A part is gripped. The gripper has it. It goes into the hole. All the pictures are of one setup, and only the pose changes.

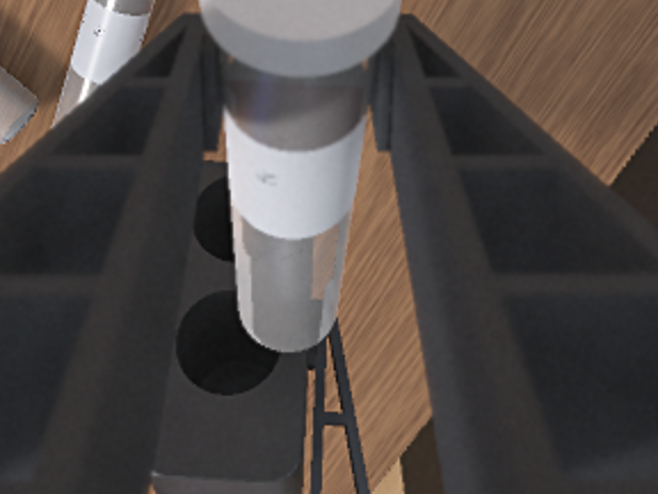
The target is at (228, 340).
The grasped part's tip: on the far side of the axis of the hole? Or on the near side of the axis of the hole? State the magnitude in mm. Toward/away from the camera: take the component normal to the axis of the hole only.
Far side, 0.2 mm
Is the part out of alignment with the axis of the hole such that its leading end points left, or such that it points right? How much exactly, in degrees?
Left, 1°
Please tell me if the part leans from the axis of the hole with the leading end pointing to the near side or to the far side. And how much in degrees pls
0°
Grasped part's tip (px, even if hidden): (288, 304)
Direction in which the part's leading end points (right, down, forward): [-0.03, 0.60, 0.80]

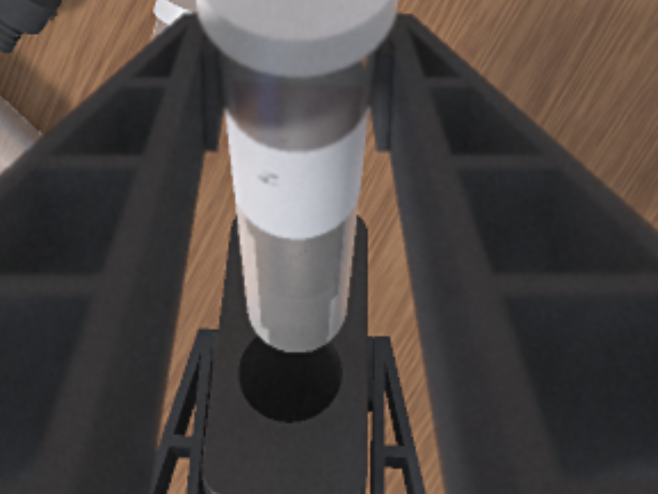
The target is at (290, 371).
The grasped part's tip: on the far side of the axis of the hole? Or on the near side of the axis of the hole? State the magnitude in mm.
Far side, 1.4 mm
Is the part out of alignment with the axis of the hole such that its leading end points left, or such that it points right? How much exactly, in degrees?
0°
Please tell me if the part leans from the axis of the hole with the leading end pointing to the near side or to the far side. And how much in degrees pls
Far side, 9°
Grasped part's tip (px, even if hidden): (297, 304)
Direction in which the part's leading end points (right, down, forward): [-0.01, 0.60, 0.80]

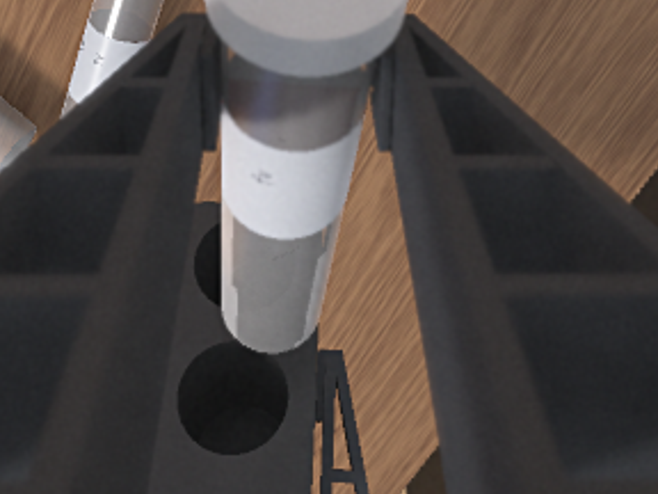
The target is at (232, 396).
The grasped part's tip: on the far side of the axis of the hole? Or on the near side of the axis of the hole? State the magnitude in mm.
Far side, 14.4 mm
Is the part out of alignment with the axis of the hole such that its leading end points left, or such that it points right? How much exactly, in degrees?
Left, 4°
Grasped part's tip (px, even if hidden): (271, 305)
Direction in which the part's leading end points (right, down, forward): [-0.07, 0.60, 0.80]

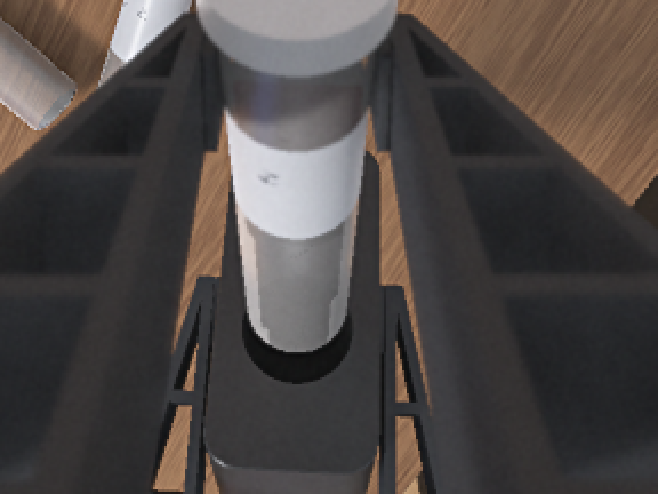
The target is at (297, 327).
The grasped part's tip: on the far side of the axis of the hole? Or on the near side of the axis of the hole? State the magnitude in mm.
Far side, 2.7 mm
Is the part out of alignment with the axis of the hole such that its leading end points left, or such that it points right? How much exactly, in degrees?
0°
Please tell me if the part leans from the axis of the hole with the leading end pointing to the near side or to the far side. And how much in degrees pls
0°
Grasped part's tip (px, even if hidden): (297, 304)
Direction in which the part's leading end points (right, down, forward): [-0.01, 0.60, 0.80]
